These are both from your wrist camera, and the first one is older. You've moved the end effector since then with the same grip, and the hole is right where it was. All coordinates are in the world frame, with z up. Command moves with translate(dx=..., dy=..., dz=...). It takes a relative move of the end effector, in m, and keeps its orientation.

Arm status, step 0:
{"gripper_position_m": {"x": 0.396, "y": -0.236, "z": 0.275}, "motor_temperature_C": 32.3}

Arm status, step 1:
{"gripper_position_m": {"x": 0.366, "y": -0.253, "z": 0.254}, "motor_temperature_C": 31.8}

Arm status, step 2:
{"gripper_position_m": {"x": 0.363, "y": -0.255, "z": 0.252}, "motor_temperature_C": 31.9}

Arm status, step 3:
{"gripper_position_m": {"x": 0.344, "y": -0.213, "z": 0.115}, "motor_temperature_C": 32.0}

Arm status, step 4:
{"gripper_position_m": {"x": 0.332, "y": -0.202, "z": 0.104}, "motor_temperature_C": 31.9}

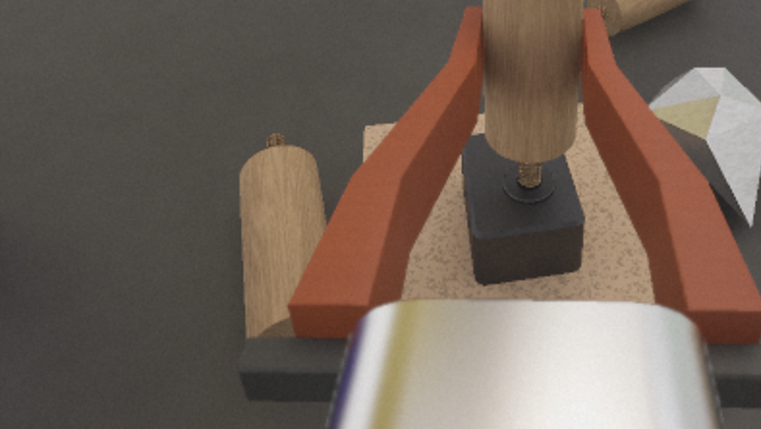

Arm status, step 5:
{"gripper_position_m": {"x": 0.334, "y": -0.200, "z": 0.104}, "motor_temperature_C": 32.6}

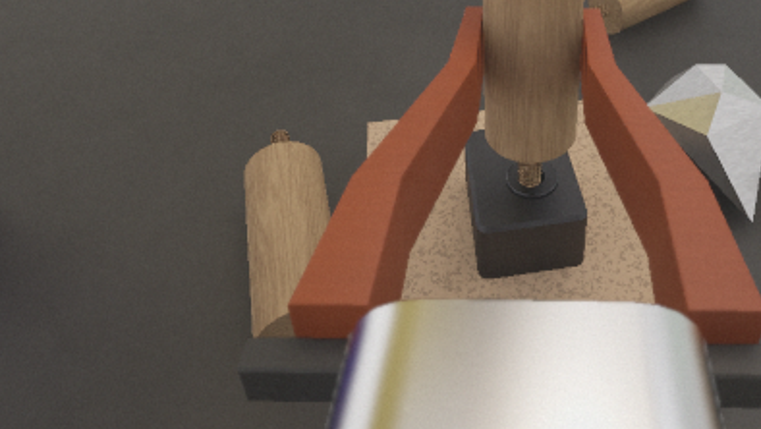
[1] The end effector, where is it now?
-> {"x": 0.334, "y": -0.200, "z": 0.104}
